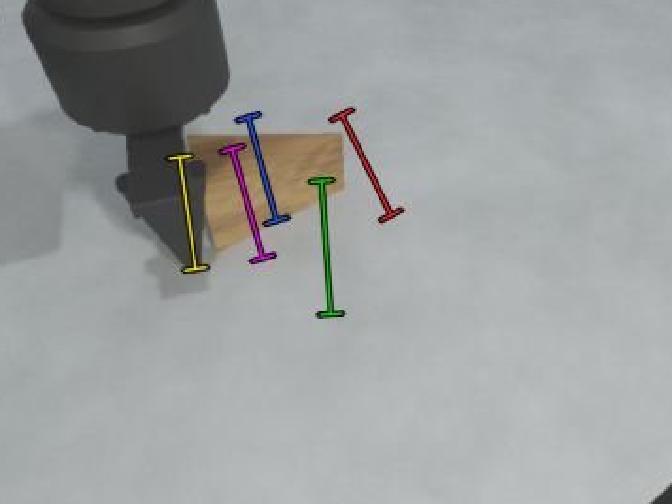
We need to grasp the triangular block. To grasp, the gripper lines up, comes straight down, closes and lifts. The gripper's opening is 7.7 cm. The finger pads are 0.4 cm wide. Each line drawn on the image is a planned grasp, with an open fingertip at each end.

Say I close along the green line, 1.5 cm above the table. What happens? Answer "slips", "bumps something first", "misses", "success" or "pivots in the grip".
bumps something first
